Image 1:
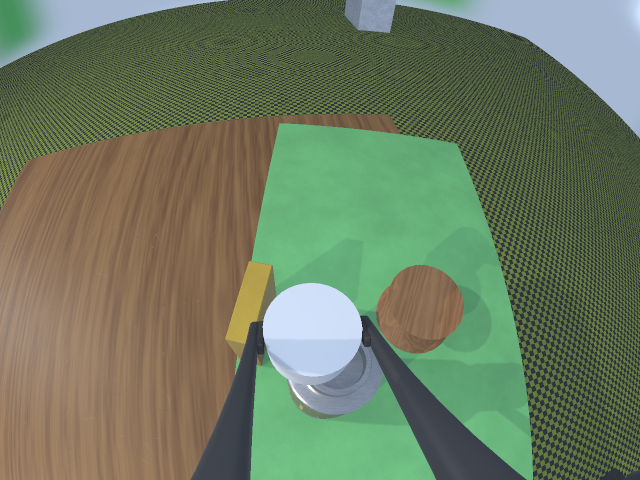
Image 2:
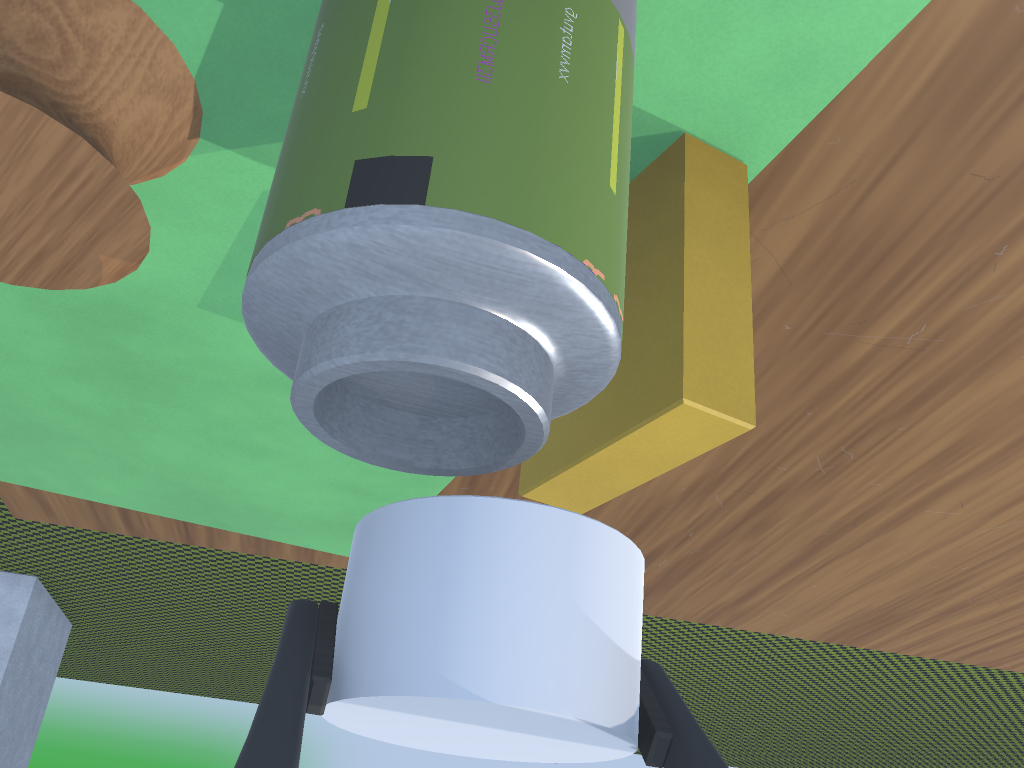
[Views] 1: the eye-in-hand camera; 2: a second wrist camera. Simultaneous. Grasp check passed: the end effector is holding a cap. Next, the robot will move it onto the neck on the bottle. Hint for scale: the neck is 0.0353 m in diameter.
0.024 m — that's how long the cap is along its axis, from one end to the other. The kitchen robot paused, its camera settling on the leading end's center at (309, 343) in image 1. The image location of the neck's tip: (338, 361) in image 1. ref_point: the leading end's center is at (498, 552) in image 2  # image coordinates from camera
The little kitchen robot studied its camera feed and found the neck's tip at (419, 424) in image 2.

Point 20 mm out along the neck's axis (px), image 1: (344, 351)
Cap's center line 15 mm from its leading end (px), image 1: (311, 334)
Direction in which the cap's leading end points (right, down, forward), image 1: [-0.08, 0.56, 0.82]
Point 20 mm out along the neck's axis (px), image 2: (397, 566)
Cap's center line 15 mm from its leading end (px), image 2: (486, 661)
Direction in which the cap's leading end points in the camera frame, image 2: [0.10, -0.87, 0.49]
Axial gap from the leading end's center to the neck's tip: 13.3 mm
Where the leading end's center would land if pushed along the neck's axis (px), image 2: (507, 464)
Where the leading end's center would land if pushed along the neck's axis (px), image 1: (308, 350)

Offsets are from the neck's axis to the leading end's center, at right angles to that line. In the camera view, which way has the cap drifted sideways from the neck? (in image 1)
To the left

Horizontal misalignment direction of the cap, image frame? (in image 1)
left

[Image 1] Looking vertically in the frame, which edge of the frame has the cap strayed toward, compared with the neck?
The top edge

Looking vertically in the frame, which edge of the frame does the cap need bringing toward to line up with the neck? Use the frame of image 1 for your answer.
The bottom edge
